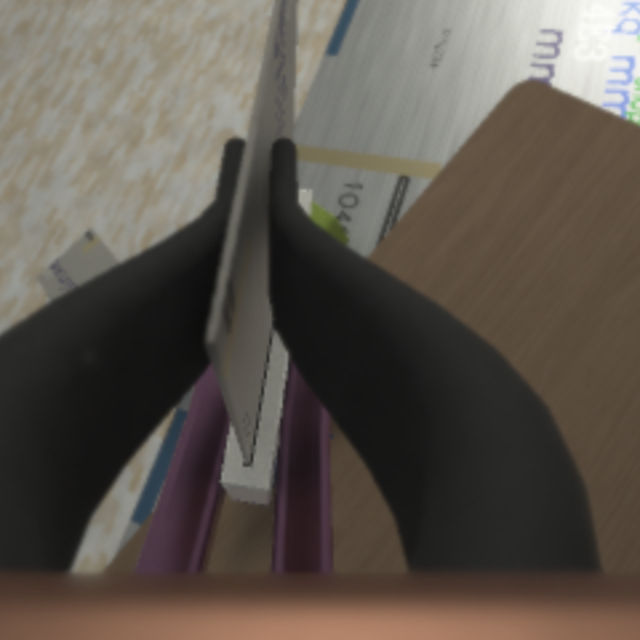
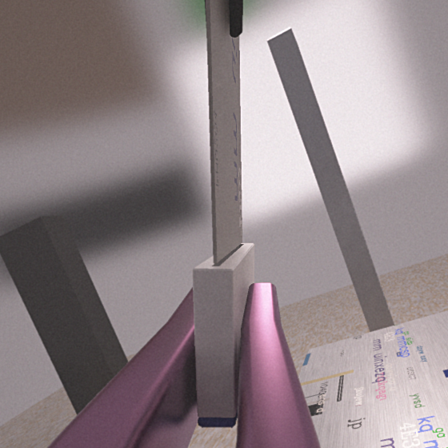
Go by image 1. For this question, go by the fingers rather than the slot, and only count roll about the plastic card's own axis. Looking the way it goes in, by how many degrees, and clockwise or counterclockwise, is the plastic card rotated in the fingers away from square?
It's rotated 8° clockwise away from square.

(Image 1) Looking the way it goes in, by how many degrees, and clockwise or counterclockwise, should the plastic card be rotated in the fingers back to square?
It should be rotated 8° counterclockwise back to square.

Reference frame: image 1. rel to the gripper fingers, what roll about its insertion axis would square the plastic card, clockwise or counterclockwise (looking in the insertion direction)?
counterclockwise
